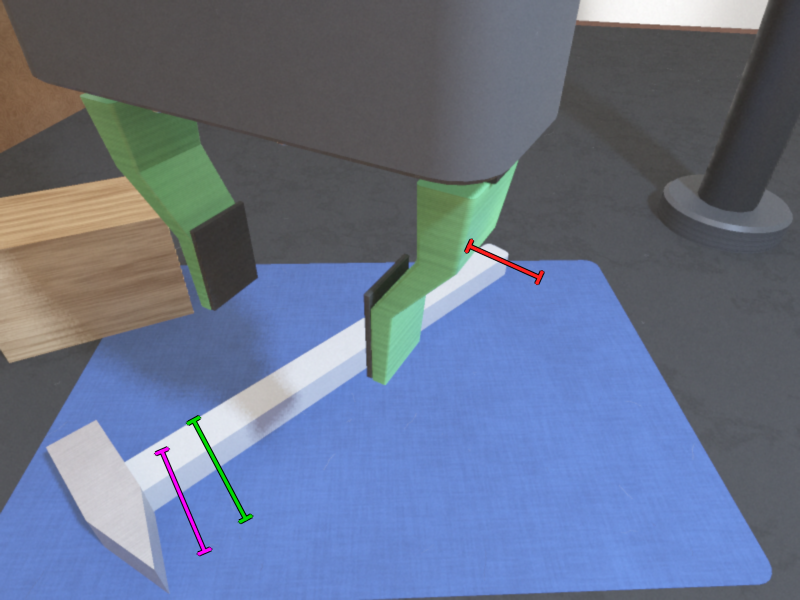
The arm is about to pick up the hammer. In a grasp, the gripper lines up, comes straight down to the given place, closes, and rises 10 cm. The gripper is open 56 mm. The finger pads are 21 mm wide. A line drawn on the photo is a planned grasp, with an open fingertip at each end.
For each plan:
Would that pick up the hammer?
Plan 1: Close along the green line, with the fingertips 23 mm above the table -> No
